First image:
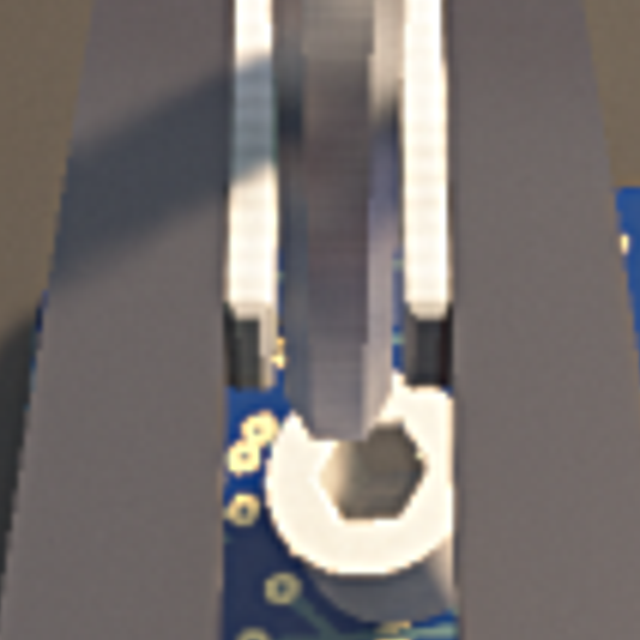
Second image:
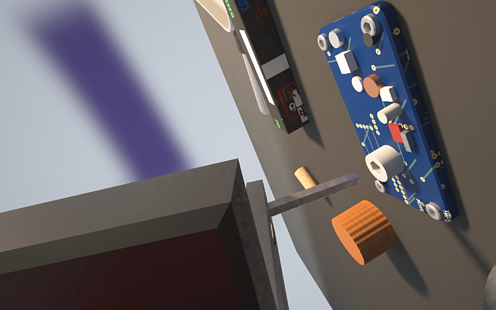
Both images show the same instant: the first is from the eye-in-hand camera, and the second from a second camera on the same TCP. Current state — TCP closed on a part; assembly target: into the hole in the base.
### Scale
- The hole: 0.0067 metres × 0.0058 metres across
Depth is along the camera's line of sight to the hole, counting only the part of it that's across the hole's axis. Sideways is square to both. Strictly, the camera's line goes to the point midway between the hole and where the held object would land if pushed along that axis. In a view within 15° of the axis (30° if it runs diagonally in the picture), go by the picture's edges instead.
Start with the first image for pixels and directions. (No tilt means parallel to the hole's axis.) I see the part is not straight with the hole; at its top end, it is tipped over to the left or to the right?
It is tipped to the right.

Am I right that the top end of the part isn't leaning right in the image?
No

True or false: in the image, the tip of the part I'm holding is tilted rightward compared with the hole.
False

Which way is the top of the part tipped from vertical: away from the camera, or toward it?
toward

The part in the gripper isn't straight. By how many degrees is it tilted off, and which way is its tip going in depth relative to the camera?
11°, tip away from the camera

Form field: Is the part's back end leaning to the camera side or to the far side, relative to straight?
The back end leans 11° to the camera side.
